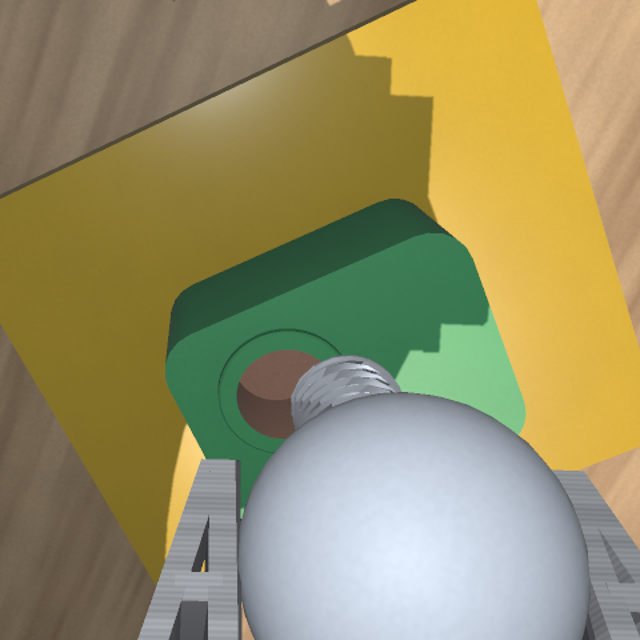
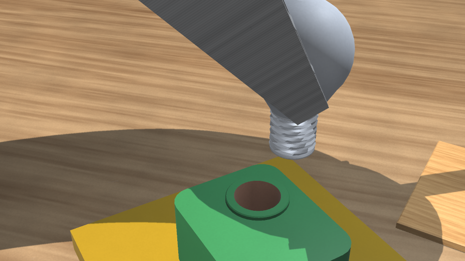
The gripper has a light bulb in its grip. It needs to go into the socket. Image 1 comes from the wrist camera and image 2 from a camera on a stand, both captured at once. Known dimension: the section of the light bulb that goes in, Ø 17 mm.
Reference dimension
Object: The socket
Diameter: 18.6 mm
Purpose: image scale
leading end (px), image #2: [291, 147]
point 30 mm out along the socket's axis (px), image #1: [305, 480]
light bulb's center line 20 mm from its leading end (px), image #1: [371, 472]
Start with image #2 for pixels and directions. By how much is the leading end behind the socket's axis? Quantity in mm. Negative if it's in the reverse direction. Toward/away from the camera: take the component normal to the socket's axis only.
-3.9
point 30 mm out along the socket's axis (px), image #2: [259, 131]
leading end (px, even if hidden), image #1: [344, 403]
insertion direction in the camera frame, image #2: [0.00, 0.84, 0.54]
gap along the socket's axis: 26.5 mm
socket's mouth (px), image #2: [257, 195]
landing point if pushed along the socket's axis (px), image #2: [288, 203]
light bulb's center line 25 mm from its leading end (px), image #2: [295, 86]
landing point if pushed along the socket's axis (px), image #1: [320, 339]
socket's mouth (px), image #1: [285, 395]
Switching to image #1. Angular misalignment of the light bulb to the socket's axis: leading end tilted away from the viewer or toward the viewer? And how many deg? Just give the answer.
0°
